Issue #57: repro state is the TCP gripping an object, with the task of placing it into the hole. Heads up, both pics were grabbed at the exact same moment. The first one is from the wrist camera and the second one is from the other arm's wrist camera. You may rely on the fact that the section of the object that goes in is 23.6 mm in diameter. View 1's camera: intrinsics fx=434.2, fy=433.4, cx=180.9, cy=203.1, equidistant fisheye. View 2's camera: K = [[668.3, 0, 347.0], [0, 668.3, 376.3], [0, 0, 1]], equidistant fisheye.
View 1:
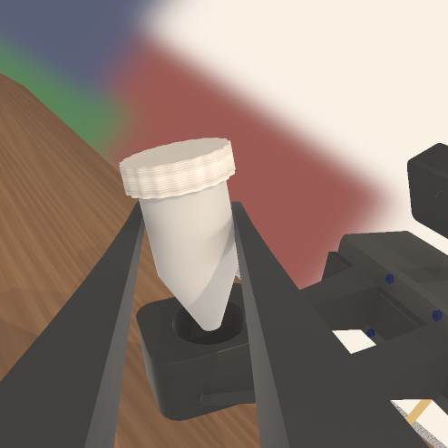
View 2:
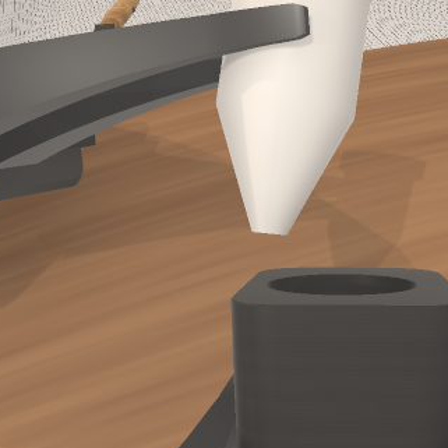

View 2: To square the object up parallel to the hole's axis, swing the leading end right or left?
right

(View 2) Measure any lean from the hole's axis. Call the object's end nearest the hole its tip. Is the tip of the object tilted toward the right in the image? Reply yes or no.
no

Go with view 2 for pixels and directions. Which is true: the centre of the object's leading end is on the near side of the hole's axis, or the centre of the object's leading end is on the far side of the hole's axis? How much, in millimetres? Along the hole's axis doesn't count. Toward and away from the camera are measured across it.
4 mm to the far side

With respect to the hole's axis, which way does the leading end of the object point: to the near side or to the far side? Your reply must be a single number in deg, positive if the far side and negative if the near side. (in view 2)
-4

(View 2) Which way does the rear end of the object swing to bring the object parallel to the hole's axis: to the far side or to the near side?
near side
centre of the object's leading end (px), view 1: (211, 325)
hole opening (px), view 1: (209, 320)
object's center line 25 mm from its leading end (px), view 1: (195, 251)
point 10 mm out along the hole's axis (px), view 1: (207, 296)
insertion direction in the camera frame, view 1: [0.09, 0.92, 0.38]
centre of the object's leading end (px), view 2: (269, 233)
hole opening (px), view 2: (341, 283)
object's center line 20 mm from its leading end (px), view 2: (284, 118)
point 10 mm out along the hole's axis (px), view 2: (342, 223)
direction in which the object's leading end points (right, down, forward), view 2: [-0.12, 0.97, 0.19]
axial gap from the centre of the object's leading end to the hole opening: 8 mm
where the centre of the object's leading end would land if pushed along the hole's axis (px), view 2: (270, 280)
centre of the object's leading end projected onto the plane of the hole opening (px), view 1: (212, 344)
